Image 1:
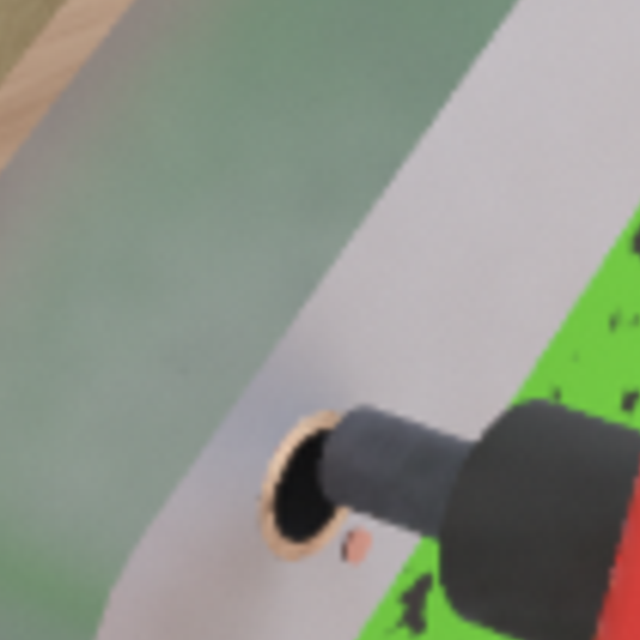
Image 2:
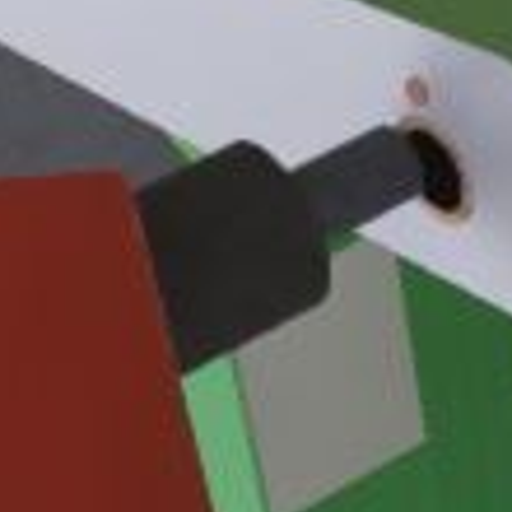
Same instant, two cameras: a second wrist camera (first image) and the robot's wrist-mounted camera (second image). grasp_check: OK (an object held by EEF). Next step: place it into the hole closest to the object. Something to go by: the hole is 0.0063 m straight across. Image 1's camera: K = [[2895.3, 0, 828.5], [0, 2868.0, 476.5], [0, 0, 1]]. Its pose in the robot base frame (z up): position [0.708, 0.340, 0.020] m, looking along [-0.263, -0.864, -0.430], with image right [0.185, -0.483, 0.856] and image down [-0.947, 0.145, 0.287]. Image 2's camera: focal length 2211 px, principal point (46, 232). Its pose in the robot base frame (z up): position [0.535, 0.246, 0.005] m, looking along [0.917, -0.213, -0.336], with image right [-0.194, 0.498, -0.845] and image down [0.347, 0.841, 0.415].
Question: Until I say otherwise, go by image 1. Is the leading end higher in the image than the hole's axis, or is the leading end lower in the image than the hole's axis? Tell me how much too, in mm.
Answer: higher, 2.3 mm

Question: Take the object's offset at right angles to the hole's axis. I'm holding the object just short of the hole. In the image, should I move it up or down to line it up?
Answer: down

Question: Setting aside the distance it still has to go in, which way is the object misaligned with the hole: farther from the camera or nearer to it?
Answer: Farther

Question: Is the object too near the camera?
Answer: No

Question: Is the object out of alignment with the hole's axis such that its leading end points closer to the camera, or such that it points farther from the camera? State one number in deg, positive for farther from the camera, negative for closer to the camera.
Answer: 0
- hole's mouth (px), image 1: (311, 485)
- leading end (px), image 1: (341, 451)
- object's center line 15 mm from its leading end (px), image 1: (576, 535)
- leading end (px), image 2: (407, 156)
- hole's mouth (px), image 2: (433, 169)
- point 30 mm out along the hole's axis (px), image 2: (51, 366)
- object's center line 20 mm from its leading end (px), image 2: (161, 282)
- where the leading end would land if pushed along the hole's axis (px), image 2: (409, 155)
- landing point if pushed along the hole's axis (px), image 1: (339, 450)
